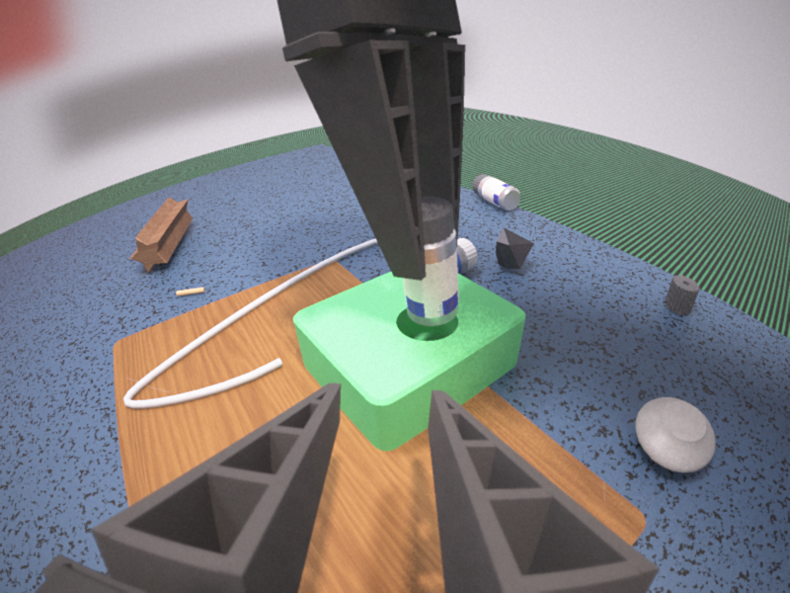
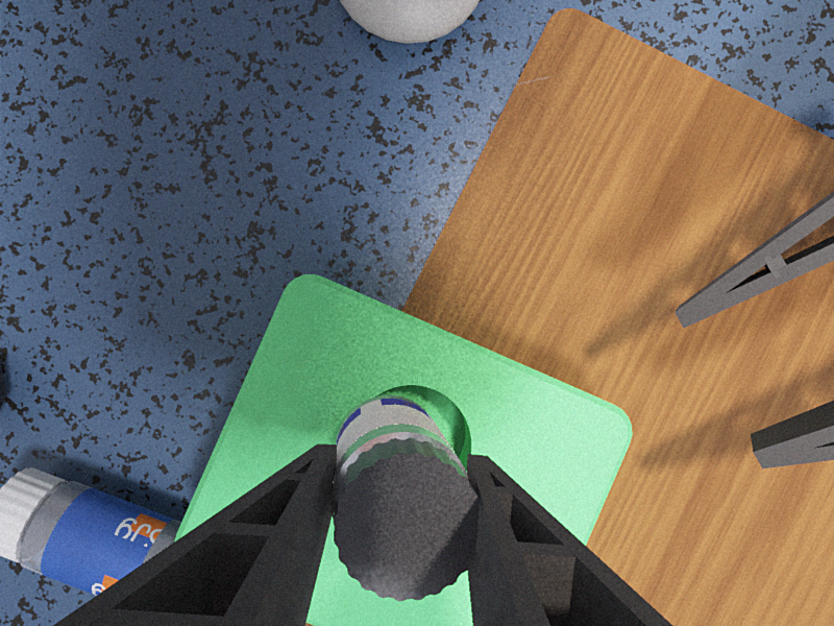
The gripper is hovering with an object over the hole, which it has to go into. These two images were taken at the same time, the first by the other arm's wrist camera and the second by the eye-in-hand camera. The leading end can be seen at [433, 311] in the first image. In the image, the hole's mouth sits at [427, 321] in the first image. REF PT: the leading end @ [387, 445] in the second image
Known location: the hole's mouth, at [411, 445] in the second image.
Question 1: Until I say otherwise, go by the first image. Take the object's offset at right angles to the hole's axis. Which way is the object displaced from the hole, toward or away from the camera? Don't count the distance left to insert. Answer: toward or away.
away
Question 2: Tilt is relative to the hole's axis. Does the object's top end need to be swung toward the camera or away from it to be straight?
The top end needs to be swung away from the camera.
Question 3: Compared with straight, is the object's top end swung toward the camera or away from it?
The top end is swung toward the camera.
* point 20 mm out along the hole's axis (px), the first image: [427, 290]
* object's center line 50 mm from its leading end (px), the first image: [425, 232]
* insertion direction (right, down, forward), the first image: [0.04, 0.82, 0.57]
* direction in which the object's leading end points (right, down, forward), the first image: [0.13, 0.78, 0.62]
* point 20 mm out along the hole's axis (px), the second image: [411, 461]
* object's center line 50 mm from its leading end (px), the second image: [402, 503]
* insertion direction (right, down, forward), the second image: [-0.01, 0.01, 1.00]
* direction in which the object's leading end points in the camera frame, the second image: [-0.11, -0.03, 0.99]
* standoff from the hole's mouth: 3 mm
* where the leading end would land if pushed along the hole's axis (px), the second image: [388, 443]
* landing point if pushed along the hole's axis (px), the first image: [433, 315]
